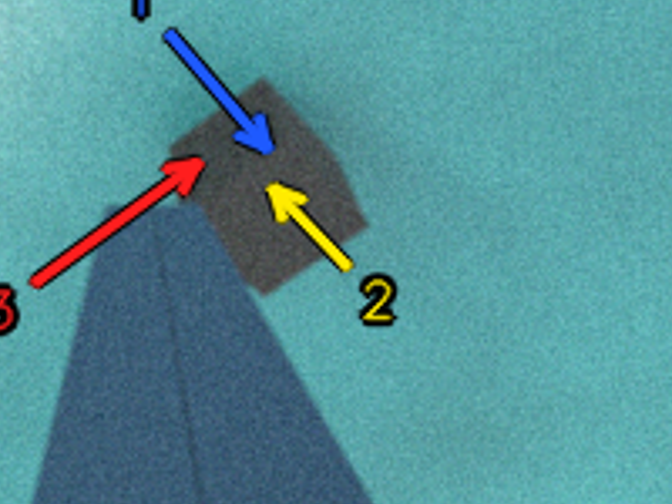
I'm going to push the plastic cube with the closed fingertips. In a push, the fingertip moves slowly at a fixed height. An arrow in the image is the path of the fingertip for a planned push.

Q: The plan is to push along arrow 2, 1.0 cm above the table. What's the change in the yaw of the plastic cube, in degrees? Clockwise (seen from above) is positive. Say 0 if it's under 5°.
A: 0
